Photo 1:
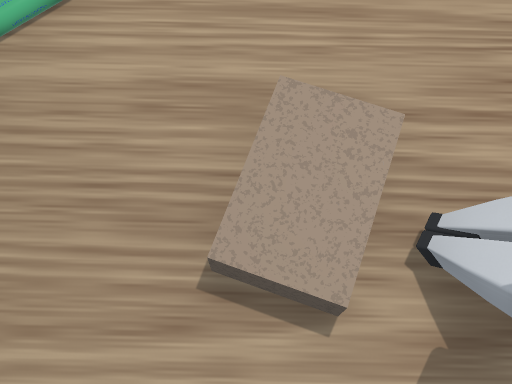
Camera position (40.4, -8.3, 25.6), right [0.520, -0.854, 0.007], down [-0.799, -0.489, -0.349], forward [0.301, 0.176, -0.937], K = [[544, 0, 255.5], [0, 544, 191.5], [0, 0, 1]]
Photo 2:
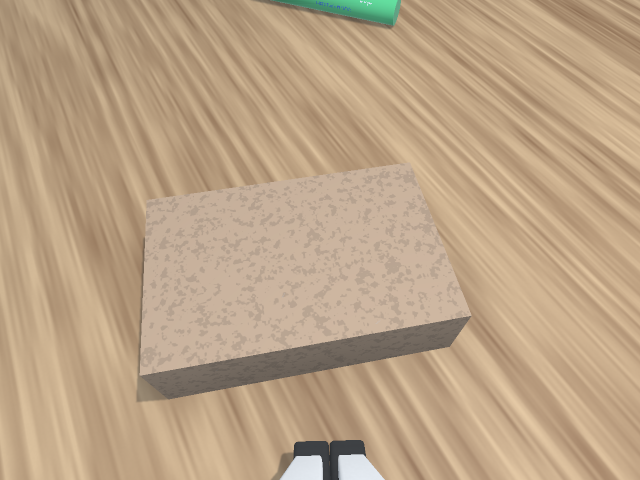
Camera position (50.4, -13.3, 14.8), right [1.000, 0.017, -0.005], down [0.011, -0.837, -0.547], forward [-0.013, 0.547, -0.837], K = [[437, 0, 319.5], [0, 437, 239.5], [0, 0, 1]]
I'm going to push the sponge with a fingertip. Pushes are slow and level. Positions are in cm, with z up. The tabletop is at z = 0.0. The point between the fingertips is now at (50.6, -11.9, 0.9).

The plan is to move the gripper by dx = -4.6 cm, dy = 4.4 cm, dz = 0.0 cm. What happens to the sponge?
It slides, and turns clockwise by about 30° (seen from above).

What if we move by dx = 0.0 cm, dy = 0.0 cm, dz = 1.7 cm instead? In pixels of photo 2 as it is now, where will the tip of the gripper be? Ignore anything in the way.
(330, 459)
